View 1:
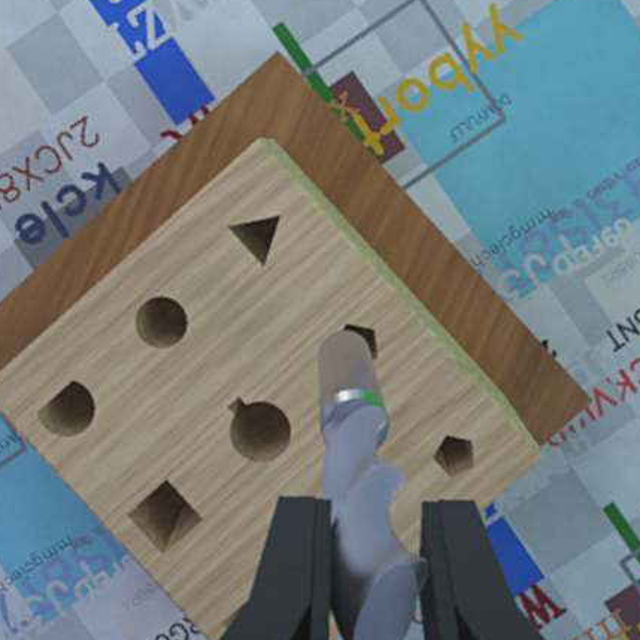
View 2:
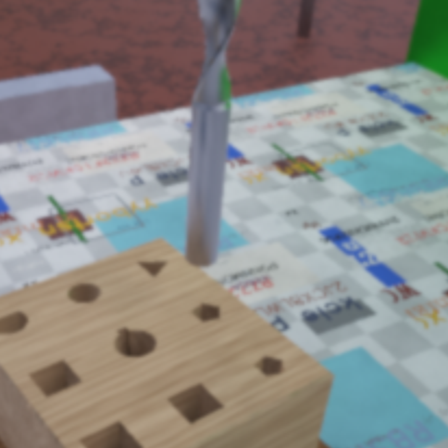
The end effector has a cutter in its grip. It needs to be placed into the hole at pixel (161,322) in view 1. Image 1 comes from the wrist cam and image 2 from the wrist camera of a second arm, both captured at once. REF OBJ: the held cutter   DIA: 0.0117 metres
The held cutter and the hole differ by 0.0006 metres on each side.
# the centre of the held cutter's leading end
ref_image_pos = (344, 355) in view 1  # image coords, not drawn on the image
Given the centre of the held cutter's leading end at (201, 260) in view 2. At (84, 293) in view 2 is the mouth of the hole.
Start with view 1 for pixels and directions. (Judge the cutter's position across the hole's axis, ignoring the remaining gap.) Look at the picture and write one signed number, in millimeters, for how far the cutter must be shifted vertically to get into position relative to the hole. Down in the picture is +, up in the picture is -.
-3.4 mm
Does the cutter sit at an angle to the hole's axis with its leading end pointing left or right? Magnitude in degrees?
1° left
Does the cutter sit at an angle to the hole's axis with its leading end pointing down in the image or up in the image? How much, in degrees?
0°
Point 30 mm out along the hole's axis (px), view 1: (136, 348)
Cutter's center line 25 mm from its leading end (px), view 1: (348, 382)
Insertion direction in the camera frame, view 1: [0.01, -0.03, 1.00]
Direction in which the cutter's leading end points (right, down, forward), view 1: [-0.01, -0.03, 1.00]
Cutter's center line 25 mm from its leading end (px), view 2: (205, 193)
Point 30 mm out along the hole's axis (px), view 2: (76, 222)
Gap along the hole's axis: 20.8 mm
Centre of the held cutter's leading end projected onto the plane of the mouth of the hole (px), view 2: (199, 308)
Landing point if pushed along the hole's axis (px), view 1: (343, 336)
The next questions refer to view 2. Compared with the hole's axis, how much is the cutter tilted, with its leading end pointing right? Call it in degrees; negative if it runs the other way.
-1
